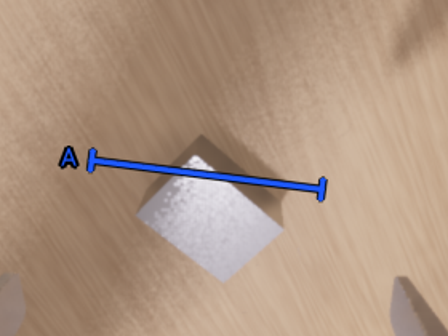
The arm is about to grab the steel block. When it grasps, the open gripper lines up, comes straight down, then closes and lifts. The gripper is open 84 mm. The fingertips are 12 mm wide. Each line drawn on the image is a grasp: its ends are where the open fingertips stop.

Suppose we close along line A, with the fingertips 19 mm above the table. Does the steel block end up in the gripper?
No.
